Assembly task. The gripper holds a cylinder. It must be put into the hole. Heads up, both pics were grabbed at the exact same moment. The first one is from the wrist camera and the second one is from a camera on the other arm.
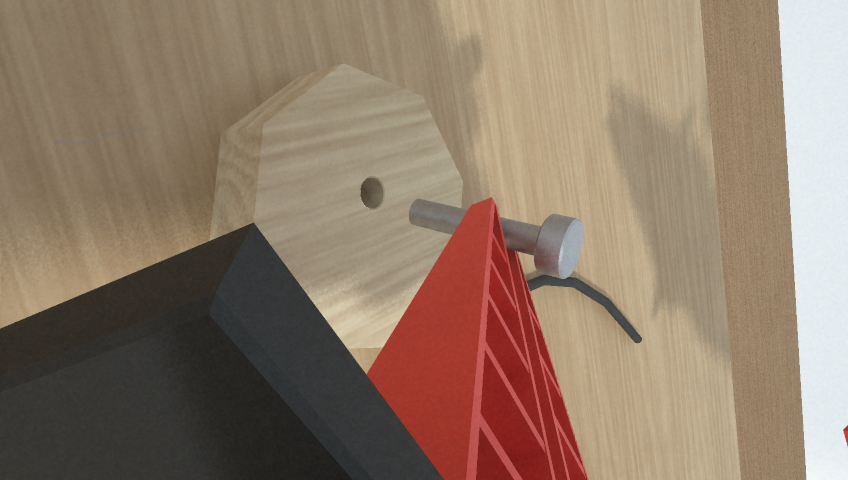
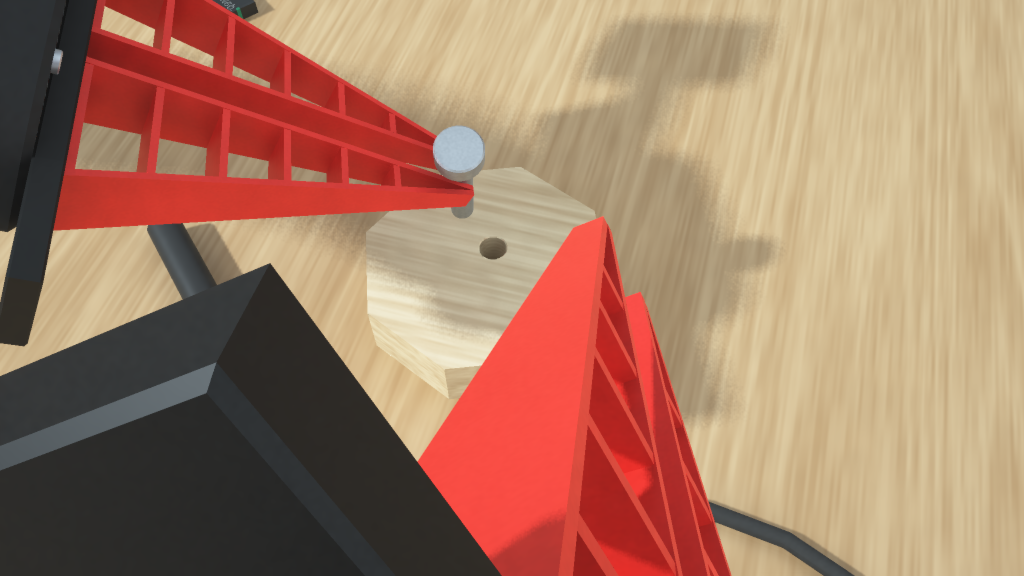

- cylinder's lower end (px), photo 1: (416, 211)
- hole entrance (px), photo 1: (372, 192)
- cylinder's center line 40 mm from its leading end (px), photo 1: (563, 247)
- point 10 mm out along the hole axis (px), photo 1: (397, 191)
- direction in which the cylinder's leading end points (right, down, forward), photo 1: [-0.83, -0.22, 0.51]
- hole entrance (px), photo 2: (492, 247)
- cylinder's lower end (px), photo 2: (462, 208)
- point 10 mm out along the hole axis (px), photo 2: (491, 229)
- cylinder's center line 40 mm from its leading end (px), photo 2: (459, 151)
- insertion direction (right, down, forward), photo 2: [0.01, 0.55, 0.83]
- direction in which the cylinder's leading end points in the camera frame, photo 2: [-0.03, 0.29, 0.96]
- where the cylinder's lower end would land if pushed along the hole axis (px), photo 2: (466, 252)
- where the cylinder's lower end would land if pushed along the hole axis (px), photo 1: (356, 213)
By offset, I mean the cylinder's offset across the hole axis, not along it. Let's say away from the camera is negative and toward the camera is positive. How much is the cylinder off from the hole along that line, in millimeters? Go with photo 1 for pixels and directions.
+7 mm
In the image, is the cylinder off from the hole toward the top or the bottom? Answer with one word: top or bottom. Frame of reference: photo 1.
bottom
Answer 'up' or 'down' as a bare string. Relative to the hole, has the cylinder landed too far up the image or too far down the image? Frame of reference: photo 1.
down
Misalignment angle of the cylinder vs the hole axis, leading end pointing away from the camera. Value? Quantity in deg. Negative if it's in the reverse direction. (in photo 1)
-10
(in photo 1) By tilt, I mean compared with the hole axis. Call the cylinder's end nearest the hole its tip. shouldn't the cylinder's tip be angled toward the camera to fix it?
no
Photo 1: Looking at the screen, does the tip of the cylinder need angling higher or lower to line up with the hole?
Lower
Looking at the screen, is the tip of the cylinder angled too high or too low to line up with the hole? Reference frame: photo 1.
Too high
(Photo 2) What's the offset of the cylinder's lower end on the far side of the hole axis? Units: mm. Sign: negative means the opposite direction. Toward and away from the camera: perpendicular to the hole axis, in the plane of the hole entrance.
-1
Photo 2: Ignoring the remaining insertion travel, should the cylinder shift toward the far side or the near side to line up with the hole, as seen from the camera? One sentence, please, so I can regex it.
It should shift toward the far side.
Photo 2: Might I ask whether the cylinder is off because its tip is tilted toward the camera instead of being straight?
No
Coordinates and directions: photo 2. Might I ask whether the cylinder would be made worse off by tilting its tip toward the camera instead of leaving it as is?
No
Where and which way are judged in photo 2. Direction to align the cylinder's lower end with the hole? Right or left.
right
